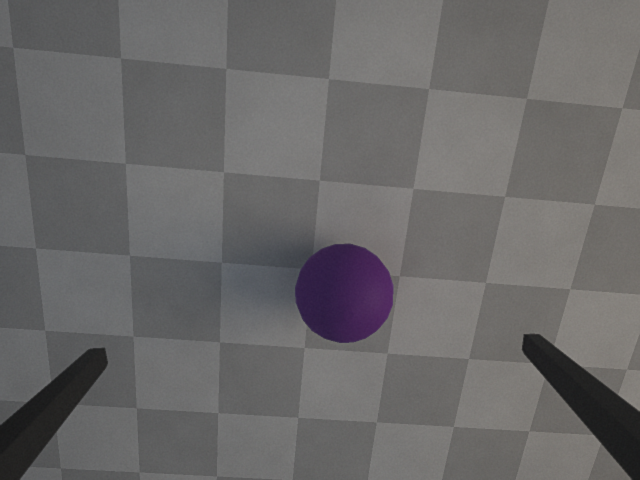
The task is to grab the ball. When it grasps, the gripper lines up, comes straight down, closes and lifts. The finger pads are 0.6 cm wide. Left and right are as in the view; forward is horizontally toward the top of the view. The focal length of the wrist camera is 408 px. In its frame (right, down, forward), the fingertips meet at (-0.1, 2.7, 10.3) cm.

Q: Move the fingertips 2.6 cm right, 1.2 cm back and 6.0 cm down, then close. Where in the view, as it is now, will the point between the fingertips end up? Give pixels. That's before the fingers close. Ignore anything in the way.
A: (378, 292)

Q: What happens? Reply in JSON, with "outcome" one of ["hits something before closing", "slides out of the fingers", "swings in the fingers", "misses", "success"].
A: {"outcome": "success"}
